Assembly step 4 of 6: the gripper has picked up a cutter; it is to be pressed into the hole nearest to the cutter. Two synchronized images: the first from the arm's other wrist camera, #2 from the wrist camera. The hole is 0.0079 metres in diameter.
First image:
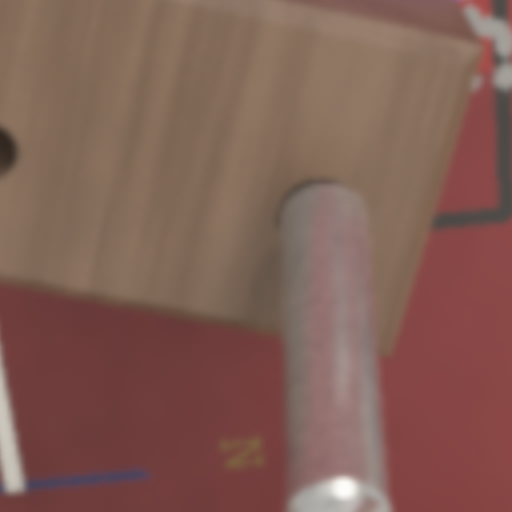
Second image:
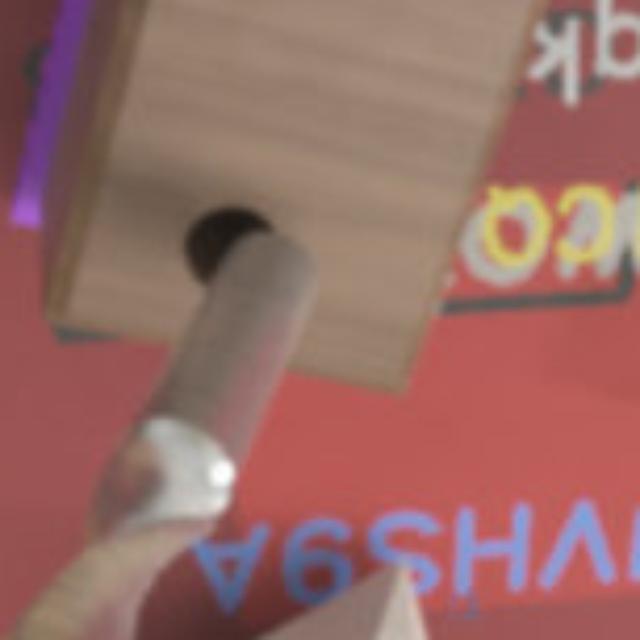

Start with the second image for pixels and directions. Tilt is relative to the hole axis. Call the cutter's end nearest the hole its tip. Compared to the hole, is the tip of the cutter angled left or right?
Right.
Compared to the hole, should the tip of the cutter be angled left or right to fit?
Left.
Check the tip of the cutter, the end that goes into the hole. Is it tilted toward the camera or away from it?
Away from it
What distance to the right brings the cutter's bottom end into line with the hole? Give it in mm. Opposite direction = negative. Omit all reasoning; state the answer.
-2.7
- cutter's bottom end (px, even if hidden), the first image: (323, 211)
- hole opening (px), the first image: (319, 219)
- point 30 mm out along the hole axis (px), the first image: (353, 375)
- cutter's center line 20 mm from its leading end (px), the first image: (331, 375)
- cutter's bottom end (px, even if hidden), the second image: (271, 273)
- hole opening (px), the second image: (231, 250)
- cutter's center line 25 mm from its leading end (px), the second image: (203, 410)
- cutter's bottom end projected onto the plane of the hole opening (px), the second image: (264, 249)
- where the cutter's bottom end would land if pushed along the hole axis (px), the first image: (319, 191)
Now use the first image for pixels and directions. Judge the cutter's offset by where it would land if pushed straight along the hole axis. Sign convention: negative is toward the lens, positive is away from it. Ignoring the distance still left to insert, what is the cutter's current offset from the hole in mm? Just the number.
-2.7
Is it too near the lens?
Yes
